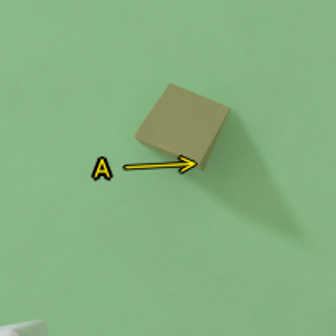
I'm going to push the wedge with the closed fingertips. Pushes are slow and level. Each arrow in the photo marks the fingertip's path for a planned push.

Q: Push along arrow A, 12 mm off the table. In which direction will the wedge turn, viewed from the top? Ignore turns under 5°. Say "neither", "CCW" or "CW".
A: CCW
